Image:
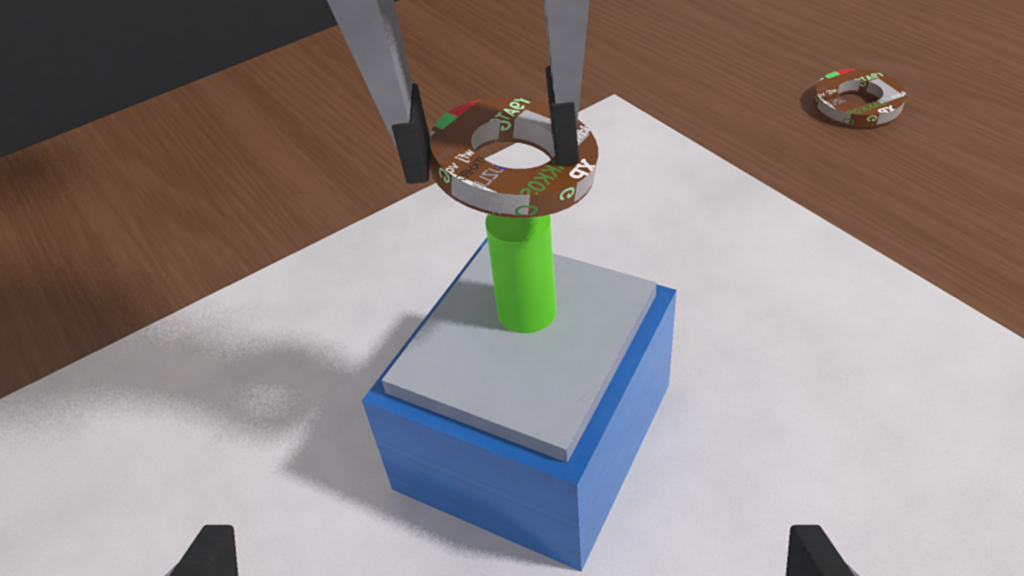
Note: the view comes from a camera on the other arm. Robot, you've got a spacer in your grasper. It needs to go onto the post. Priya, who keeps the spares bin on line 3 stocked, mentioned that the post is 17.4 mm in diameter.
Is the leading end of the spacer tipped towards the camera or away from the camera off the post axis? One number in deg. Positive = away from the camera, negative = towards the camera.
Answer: 0
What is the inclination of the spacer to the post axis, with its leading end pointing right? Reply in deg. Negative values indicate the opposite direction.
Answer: -9
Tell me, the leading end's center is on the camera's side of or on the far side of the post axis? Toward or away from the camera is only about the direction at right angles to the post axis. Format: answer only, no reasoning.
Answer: camera's side
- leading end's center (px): (512, 166)
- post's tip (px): (517, 220)
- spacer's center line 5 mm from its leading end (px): (514, 148)
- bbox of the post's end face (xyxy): [485, 199, 550, 242]
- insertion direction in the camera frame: [0.08, 0.71, 0.70]
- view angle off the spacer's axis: 54°
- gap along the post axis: 22.0 mm
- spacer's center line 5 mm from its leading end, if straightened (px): (510, 149)
